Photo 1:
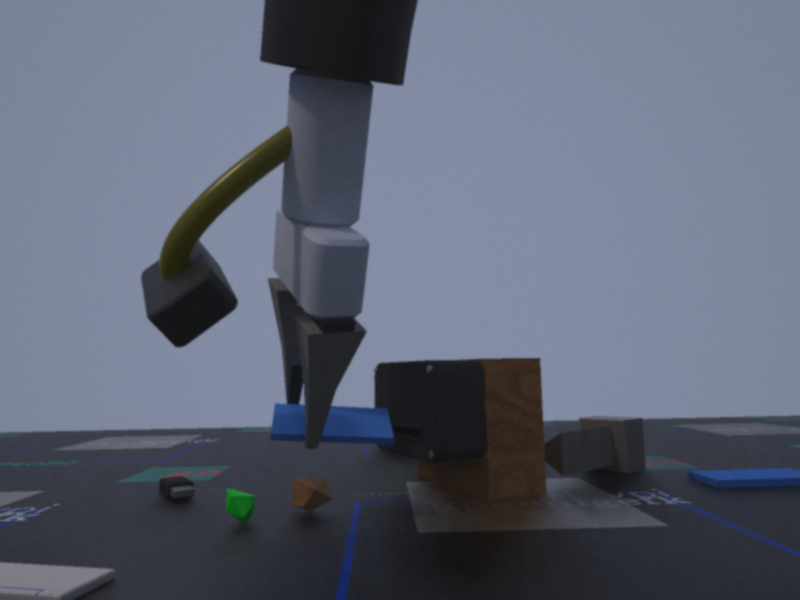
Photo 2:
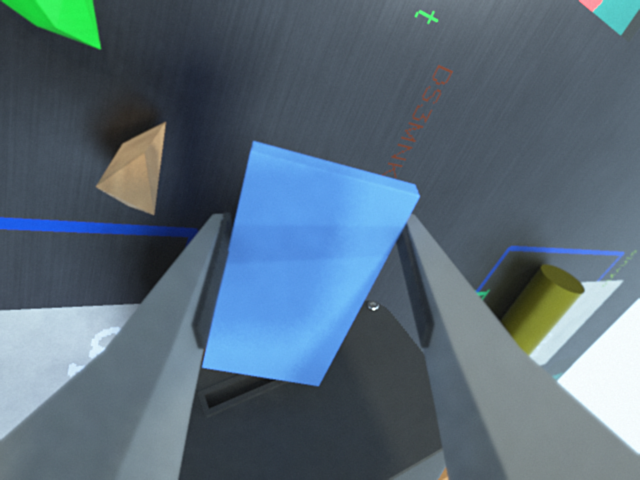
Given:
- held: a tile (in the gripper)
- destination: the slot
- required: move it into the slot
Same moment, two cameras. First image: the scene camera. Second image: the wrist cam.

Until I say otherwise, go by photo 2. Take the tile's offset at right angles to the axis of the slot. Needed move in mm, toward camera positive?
-4.3 mm
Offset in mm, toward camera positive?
4.3 mm
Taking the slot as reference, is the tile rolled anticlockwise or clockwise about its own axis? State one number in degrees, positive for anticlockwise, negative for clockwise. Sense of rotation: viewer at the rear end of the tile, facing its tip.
-27
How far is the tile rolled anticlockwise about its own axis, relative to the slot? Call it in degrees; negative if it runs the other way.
-27
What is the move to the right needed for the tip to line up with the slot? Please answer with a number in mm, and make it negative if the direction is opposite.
-0.9
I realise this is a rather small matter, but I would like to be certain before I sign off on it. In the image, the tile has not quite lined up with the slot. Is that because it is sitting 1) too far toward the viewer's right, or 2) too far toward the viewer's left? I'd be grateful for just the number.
1
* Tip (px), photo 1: (390, 425)
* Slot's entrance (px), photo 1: (406, 431)
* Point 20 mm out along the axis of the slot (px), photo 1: (378, 433)
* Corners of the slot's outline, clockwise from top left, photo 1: (394, 425), (419, 429), (419, 438), (394, 433)
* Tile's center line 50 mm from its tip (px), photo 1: (311, 422)
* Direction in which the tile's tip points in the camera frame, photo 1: [0.98, 0.07, 0.16]
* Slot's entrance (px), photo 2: (260, 378)
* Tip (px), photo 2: (262, 370)
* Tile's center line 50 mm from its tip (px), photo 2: (306, 252)
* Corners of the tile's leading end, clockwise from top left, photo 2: (205, 354), (318, 373), (318, 386), (202, 367)
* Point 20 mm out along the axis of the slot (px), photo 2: (256, 343)
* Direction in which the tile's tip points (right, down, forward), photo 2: [-0.29, 0.75, 0.59]
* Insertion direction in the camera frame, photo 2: [-0.03, 0.75, 0.66]
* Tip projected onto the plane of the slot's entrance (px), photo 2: (264, 390)
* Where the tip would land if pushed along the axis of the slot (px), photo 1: (406, 424)
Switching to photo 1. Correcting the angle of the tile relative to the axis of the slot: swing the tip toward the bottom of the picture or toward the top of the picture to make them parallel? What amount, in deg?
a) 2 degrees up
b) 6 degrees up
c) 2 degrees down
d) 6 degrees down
b
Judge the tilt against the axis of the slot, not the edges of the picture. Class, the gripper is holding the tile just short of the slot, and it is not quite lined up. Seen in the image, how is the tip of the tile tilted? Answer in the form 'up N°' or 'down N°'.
down 6°
